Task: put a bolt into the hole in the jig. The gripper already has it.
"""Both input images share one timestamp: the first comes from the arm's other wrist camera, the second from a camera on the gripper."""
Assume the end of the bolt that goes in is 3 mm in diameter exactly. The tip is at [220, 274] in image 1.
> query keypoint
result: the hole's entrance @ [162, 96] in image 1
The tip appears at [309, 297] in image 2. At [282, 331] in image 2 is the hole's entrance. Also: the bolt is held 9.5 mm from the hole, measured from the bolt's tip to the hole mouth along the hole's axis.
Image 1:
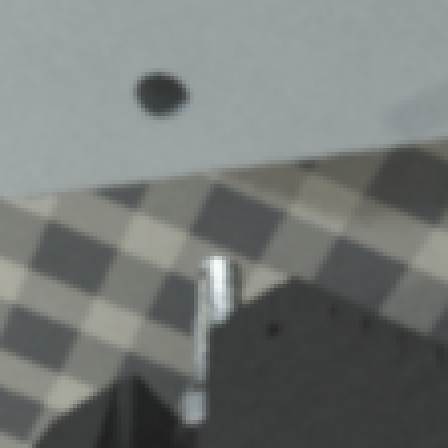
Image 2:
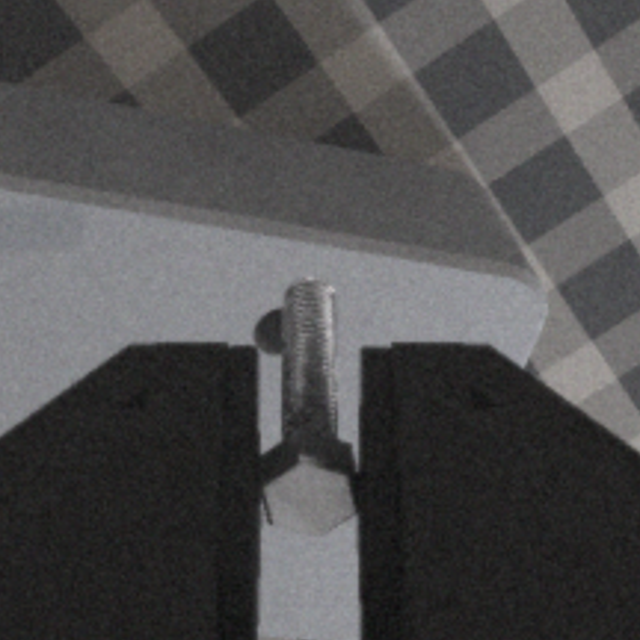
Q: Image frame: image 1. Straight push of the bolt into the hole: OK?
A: No. Swing the bolt's back end 8° to the left and 11° further from the camera, pivoting on its tip. Shift the bolt 7 mm to the left and 5 mm nearer to the camera. Then guide it straight in.
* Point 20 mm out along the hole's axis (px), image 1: [87, 290]
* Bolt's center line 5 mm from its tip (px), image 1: [220, 318]
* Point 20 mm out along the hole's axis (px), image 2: [364, 535]
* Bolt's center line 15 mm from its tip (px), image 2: [309, 465]
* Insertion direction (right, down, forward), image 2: [-0.23, -0.59, 0.77]
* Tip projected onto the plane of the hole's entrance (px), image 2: [272, 210]
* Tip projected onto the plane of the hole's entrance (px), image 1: [247, 186]
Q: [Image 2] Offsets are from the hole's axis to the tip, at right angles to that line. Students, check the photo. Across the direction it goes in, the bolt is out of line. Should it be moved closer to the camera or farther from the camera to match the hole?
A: Farther
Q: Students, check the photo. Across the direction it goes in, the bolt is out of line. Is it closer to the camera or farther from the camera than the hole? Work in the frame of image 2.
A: Closer
